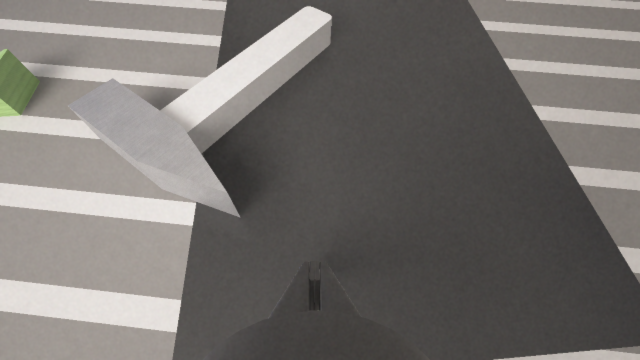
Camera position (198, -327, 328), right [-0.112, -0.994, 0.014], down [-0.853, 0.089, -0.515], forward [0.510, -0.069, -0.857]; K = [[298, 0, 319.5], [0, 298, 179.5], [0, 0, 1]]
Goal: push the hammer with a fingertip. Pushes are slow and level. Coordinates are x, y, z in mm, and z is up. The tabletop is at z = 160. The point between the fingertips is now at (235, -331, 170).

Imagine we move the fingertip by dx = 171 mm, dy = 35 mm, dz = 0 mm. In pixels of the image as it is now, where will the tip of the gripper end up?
(249, 64)

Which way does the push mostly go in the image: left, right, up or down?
up

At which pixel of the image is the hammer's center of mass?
(161, 136)

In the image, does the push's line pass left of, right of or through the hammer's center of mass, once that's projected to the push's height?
Right of it

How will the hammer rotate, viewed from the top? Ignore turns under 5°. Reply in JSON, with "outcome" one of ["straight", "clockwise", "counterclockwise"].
{"outcome": "counterclockwise"}
